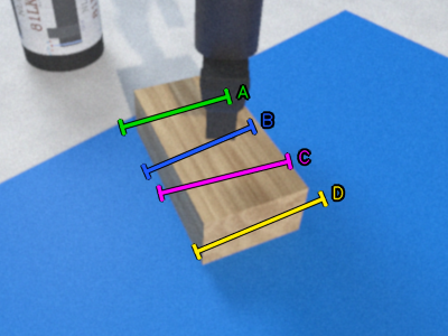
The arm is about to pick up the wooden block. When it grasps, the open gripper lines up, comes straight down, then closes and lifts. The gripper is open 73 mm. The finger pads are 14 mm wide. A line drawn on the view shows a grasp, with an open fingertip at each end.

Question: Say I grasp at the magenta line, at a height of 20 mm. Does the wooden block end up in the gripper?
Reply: Yes.
